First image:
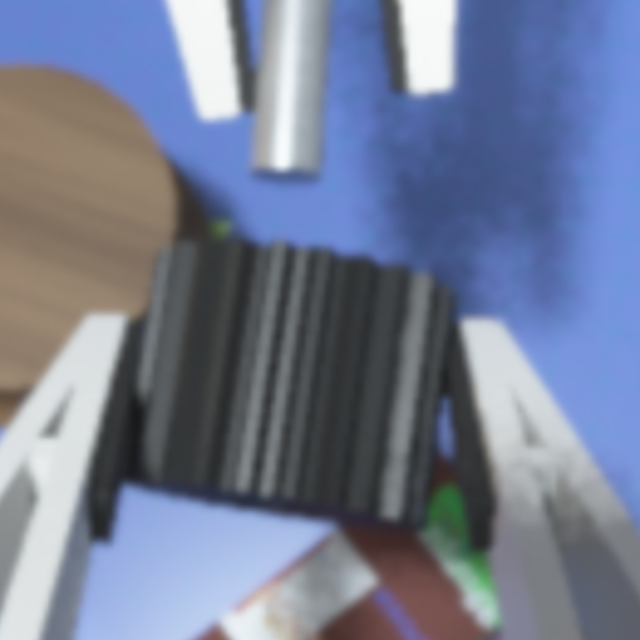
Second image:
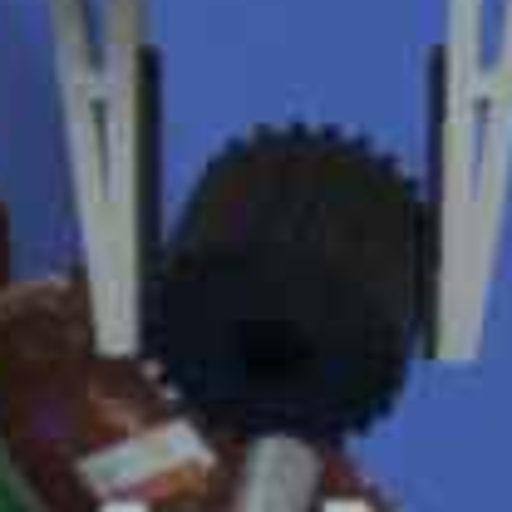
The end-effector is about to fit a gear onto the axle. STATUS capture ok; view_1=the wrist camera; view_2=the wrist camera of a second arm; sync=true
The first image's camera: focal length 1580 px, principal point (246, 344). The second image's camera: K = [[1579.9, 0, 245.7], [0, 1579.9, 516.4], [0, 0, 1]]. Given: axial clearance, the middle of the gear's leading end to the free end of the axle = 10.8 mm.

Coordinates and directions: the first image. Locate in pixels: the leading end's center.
(306, 278)
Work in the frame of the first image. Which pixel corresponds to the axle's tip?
(285, 176)
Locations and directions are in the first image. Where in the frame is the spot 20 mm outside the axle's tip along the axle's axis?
(271, 385)
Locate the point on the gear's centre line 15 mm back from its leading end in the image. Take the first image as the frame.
(281, 442)
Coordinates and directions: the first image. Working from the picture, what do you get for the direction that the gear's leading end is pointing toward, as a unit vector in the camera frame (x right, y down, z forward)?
[0.15, -0.97, 0.17]
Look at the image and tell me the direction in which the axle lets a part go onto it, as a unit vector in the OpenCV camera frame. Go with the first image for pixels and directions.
[0.07, -0.99, 0.14]
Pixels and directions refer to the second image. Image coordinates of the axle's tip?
(281, 464)
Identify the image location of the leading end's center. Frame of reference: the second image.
(269, 351)
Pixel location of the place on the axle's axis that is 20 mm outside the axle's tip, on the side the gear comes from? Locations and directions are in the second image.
(309, 340)
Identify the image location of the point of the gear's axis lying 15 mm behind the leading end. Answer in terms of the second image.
(302, 263)
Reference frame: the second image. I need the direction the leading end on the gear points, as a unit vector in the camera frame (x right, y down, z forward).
[-0.24, 0.69, -0.68]
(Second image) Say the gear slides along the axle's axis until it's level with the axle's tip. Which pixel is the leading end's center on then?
(252, 420)
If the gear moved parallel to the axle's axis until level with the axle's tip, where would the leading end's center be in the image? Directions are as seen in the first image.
(313, 163)
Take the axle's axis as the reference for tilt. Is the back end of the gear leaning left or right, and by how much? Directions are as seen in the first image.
Left, 5°
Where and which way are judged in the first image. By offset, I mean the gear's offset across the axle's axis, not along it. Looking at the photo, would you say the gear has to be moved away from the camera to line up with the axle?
Yes
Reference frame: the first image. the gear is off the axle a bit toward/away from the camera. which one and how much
toward, 5.3 mm
